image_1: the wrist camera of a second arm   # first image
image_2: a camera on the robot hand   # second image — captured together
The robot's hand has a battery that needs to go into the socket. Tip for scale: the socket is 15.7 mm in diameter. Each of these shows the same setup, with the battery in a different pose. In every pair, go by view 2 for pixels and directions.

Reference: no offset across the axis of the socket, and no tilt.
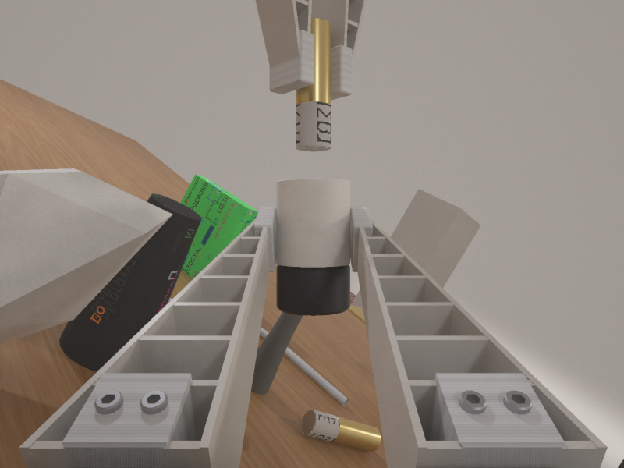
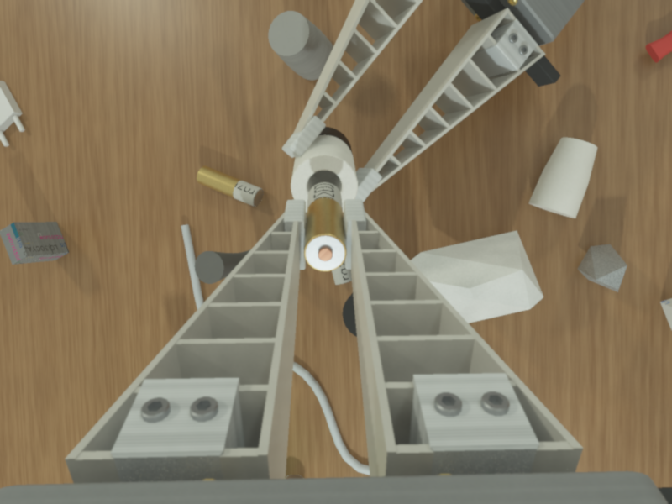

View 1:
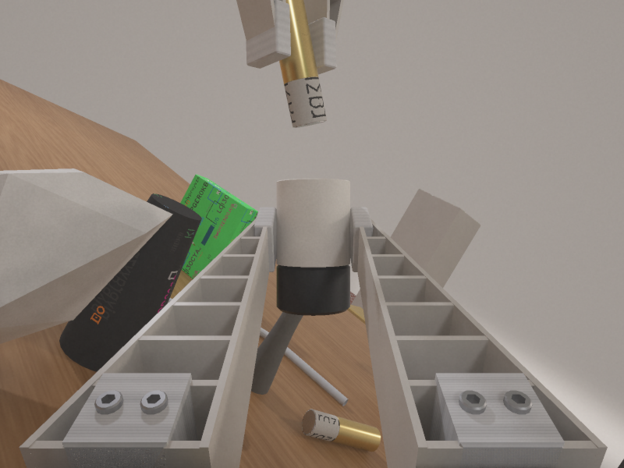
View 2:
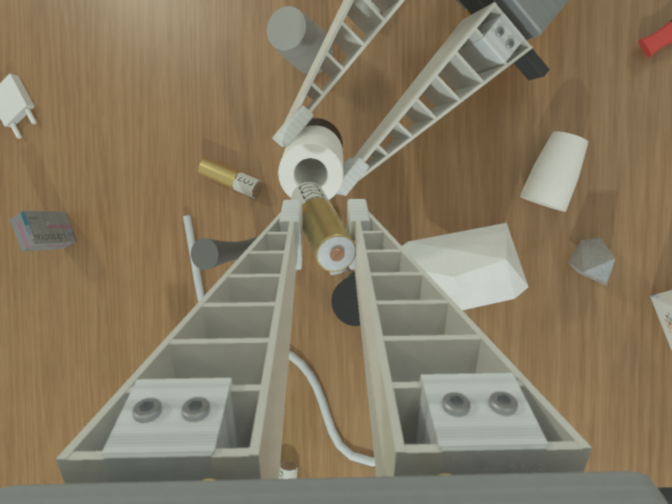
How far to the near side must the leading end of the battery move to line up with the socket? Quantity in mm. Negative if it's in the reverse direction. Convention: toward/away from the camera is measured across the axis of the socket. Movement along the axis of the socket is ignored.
+2.1
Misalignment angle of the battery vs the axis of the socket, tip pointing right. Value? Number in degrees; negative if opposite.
-15
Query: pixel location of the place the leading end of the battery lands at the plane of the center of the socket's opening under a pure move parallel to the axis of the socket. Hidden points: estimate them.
(310, 179)

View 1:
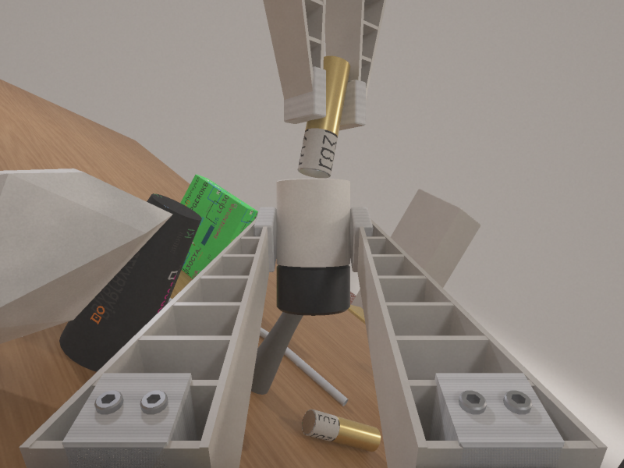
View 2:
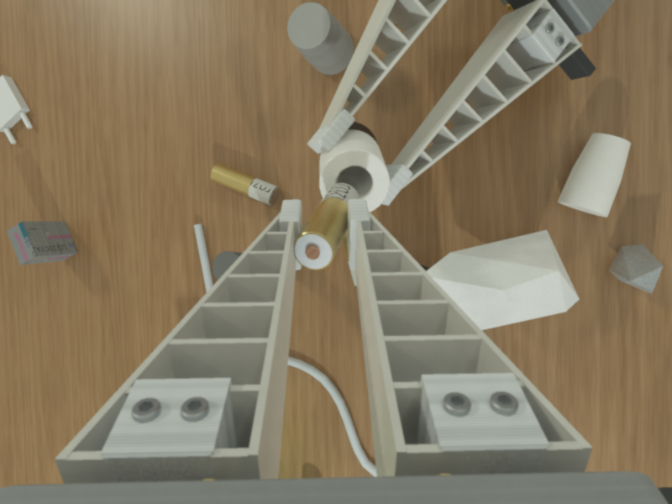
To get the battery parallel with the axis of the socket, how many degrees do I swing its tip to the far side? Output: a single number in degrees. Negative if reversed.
-2
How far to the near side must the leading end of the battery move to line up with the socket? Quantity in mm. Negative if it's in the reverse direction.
+4.4
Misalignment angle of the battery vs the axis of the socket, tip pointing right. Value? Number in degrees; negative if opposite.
+13
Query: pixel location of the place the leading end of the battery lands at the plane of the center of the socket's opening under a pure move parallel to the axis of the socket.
(342, 195)

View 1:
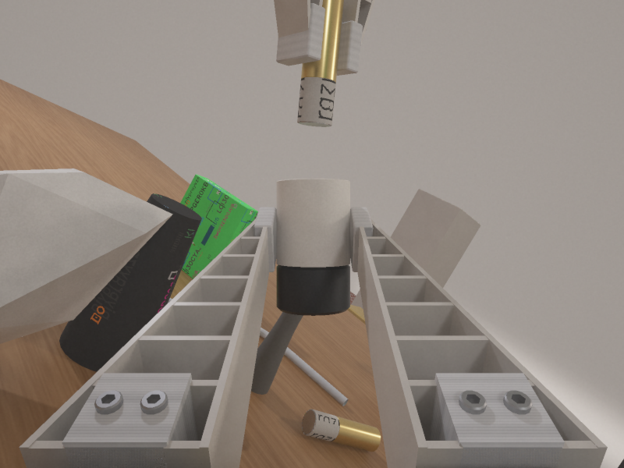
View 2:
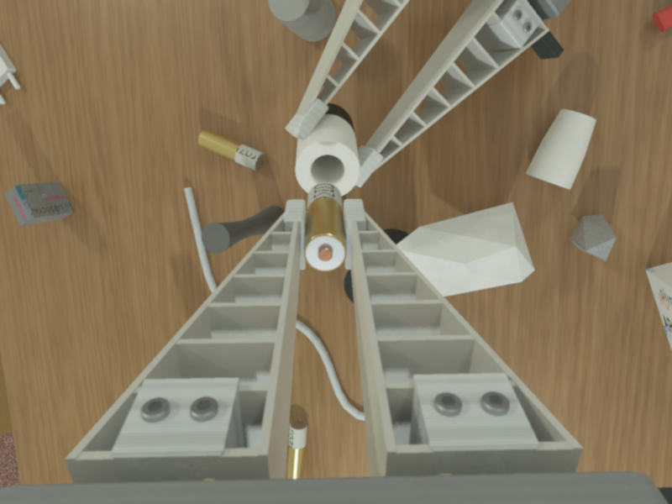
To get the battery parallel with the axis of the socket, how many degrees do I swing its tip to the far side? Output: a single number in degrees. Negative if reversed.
-8
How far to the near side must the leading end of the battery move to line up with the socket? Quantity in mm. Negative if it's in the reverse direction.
+1.1
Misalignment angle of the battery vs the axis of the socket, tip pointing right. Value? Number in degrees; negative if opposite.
0
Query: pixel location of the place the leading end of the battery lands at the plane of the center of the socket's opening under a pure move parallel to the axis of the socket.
(324, 173)
